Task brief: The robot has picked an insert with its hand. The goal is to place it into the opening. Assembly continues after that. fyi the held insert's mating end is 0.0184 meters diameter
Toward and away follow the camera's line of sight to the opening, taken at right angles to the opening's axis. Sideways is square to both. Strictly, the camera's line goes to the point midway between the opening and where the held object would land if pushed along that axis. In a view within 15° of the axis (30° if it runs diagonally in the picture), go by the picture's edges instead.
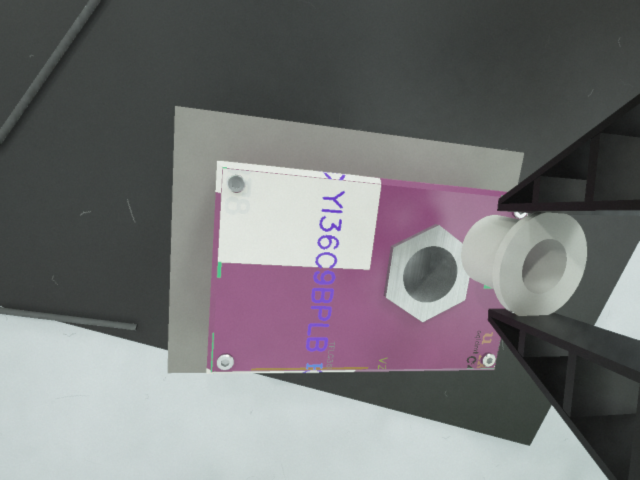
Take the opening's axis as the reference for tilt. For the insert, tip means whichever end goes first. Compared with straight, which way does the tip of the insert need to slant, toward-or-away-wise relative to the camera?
Away from the camera
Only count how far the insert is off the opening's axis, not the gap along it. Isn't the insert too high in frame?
Yes
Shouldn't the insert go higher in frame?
No
